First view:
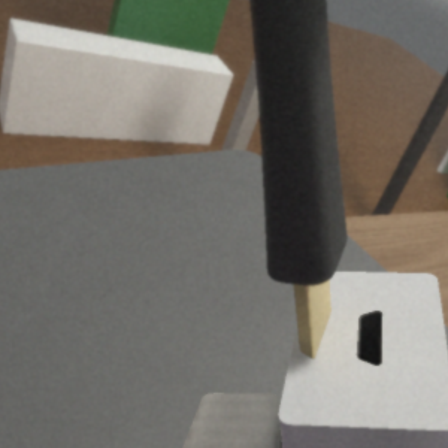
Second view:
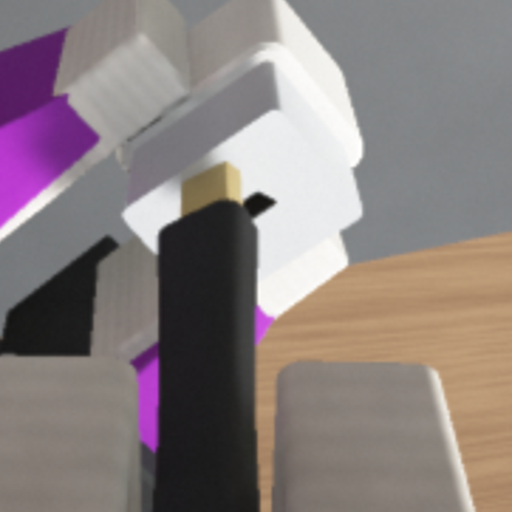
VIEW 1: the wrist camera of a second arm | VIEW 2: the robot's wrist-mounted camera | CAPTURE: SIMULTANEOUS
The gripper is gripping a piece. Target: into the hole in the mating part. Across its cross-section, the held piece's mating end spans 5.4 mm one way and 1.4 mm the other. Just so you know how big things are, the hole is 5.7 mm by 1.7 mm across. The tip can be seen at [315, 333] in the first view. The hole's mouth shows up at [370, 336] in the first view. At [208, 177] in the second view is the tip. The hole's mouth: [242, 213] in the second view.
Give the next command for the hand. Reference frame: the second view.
Twist the piece 9 deg counterclockwise, as seen from its tail end. Move the piece 2.7 mm right and 3.6 mm away from the camera. Then guide it straight in.

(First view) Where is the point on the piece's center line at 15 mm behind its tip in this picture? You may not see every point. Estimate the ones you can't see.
[302, 171]

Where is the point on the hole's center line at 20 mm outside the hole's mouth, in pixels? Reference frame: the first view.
[370, 106]

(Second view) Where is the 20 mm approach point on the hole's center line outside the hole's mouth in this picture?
[253, 404]

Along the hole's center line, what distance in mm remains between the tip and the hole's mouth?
0.2 mm

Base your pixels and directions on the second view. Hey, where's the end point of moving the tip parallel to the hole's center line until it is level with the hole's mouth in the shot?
[208, 176]

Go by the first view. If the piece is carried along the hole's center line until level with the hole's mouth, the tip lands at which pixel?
[315, 335]
